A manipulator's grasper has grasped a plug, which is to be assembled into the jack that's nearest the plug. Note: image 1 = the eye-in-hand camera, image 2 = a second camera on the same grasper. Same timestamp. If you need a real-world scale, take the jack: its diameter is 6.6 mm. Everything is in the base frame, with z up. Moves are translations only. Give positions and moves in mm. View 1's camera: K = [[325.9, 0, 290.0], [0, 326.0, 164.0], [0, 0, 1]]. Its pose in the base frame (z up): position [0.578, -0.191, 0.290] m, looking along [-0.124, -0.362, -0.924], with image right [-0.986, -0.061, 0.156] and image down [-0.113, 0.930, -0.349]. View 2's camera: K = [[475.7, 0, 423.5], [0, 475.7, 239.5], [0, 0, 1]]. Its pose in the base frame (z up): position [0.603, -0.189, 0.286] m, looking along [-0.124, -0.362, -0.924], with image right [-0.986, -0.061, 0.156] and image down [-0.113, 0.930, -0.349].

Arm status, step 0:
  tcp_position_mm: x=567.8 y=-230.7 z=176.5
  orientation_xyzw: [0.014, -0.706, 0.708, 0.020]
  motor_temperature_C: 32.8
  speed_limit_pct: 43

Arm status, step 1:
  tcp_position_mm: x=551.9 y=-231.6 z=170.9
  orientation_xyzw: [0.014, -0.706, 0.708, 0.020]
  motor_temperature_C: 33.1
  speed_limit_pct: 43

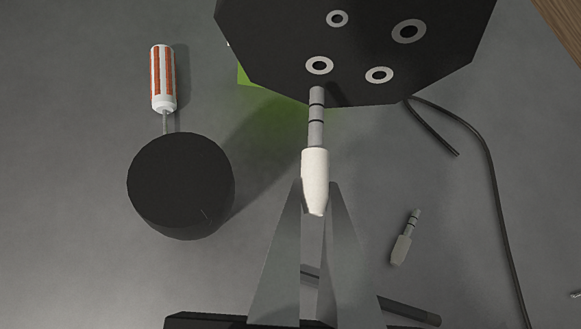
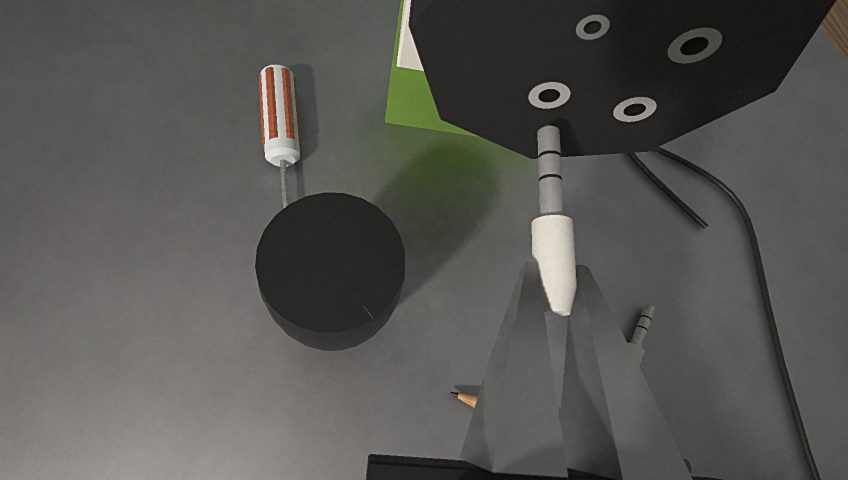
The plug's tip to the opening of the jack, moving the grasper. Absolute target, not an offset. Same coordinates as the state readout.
x=551.3 y=-243.6 z=171.2
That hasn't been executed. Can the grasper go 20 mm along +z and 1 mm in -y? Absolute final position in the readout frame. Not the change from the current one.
x=551.9 y=-232.6 z=190.9
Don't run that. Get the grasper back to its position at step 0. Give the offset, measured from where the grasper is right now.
x=15.9 y=0.9 z=5.6
